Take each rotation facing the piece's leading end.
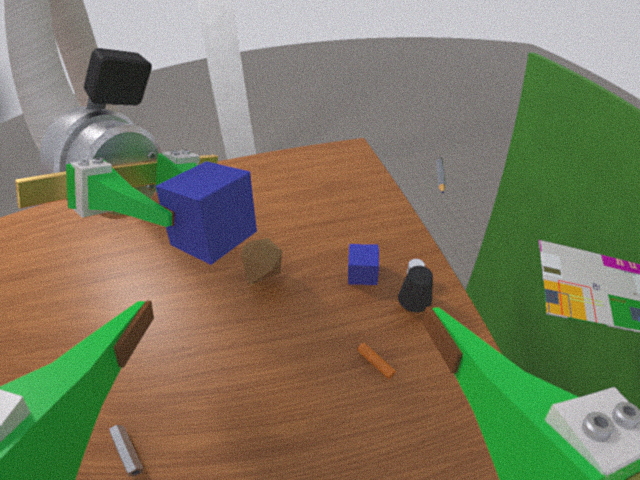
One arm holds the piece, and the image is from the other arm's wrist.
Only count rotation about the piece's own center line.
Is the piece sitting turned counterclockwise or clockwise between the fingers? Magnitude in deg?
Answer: 15° counterclockwise
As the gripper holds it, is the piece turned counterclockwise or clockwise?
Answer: counterclockwise
